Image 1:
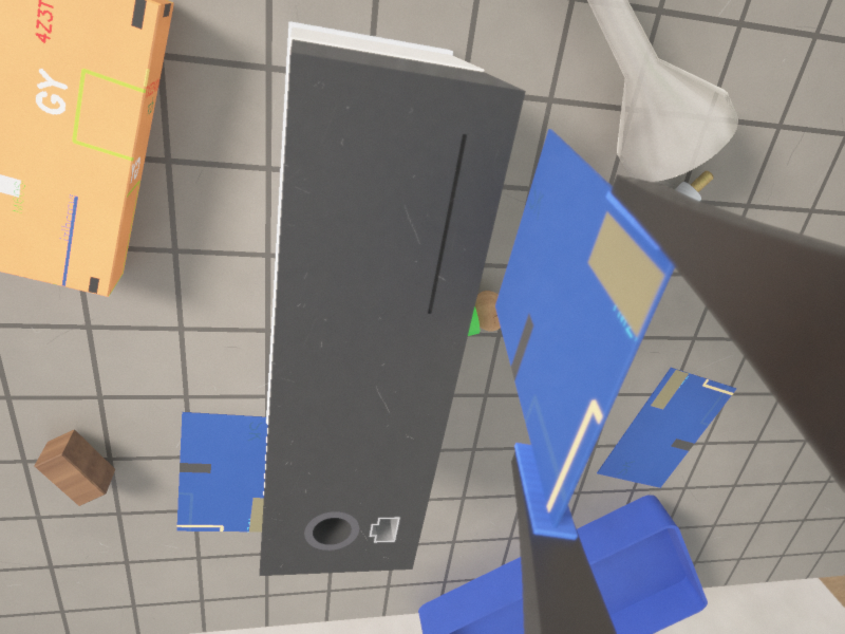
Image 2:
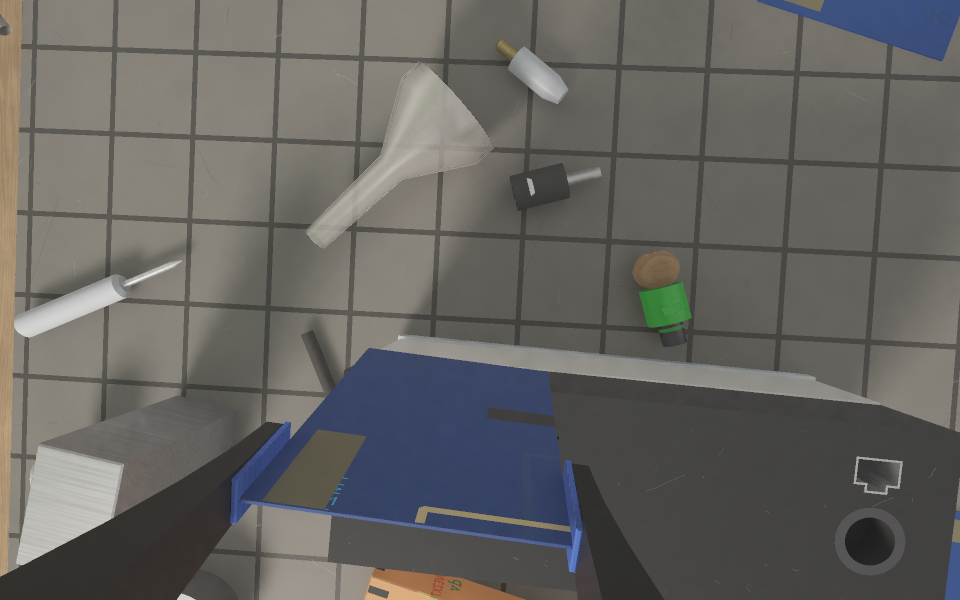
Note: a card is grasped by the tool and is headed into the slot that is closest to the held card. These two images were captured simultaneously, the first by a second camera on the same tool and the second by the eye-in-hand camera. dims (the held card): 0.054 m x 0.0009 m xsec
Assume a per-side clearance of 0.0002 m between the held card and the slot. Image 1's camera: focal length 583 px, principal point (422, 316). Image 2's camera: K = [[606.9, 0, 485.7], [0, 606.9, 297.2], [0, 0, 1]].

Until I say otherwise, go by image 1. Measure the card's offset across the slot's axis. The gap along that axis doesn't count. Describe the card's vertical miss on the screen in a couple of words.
Too far up
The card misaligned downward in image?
No
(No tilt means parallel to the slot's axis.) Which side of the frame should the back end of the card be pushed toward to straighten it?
Right
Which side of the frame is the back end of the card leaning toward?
Left
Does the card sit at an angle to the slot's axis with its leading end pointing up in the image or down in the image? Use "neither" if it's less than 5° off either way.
neither
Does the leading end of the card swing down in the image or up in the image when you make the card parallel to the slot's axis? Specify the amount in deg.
Up, 1°
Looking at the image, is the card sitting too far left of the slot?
No
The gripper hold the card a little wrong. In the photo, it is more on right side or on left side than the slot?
Right side
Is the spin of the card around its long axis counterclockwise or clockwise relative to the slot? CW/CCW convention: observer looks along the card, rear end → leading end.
Clockwise
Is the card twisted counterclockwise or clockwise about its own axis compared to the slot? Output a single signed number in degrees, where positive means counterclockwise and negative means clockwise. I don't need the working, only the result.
-2
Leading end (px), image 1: (521, 224)
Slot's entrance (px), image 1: (445, 230)
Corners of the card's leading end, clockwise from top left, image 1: (546, 133), (550, 134), (499, 302), (496, 302)
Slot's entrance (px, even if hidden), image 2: (469, 428)
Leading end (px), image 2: (457, 360)
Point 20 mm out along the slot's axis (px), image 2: (463, 447)
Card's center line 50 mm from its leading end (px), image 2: (434, 430)
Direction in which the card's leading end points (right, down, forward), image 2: [0.05, -0.20, 0.98]
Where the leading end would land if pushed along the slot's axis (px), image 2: (458, 359)
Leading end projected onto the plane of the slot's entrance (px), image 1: (517, 220)
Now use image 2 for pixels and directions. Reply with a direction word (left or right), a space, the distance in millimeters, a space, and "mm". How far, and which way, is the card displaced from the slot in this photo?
left 3.3 mm
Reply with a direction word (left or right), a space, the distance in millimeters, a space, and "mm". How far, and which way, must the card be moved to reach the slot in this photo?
right 3.3 mm
